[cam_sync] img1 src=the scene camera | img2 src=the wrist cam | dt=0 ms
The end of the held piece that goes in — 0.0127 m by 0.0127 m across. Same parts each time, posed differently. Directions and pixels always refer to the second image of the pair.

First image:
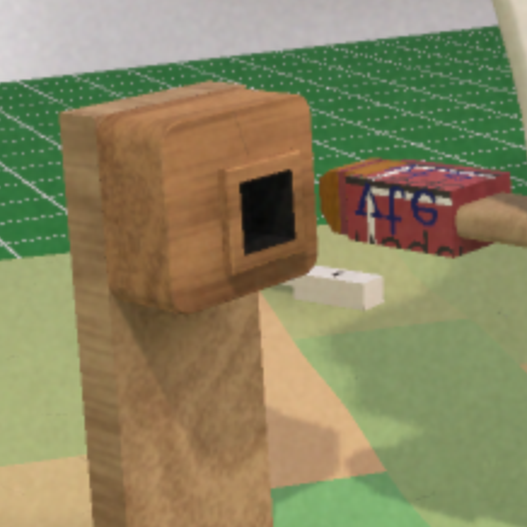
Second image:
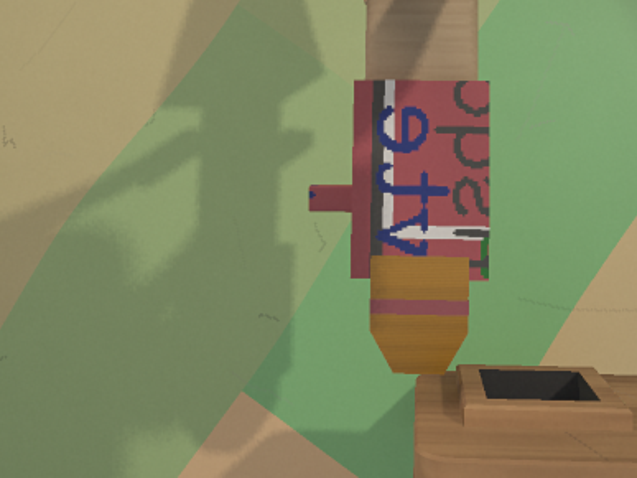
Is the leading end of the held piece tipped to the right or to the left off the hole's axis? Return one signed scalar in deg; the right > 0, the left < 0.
0
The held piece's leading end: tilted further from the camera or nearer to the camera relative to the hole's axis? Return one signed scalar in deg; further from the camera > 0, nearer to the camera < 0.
0
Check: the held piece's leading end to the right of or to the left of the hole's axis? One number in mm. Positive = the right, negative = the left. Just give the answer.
-15.8
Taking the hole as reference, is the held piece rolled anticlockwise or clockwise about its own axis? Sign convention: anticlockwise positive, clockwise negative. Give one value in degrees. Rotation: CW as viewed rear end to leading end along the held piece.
0

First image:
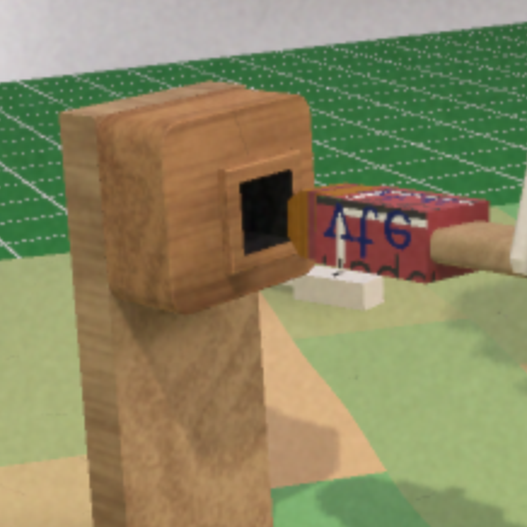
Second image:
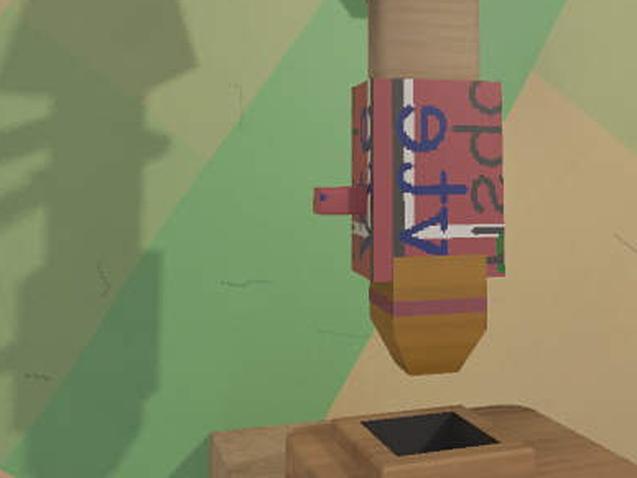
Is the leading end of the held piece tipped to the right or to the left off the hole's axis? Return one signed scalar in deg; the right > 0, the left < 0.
1
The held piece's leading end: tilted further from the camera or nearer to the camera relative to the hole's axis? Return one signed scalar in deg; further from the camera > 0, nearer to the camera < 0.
0
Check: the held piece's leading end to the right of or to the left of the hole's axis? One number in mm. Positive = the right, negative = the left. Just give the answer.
-0.2
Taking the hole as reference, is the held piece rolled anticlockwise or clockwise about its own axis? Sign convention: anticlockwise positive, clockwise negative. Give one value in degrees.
-5
